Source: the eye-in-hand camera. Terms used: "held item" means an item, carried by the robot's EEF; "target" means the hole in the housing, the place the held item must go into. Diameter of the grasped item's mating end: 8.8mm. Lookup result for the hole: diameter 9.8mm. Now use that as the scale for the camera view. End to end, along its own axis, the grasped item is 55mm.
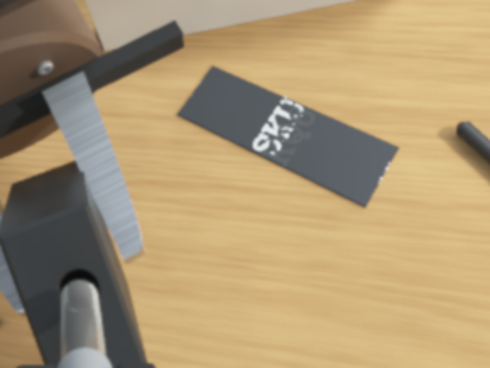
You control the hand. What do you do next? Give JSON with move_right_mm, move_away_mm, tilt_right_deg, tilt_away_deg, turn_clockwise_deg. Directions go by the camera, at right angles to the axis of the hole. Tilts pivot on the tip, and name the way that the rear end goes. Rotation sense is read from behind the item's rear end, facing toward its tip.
{"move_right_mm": 0.0, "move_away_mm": 0.0, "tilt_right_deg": 0, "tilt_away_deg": 0, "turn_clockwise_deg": 0}
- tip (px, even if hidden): x=79, y=297
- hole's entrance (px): x=78, y=290
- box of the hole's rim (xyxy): [58, 270, 98, 310]
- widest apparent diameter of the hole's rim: 40 px
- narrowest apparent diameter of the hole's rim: 39 px
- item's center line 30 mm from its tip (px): x=82, y=352
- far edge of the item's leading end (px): x=80, y=314
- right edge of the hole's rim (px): x=98, y=288
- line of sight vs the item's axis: 20°
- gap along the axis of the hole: 5.0 mm
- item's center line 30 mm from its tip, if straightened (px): x=82, y=352
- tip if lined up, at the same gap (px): x=79, y=297
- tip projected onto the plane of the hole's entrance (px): x=78, y=290
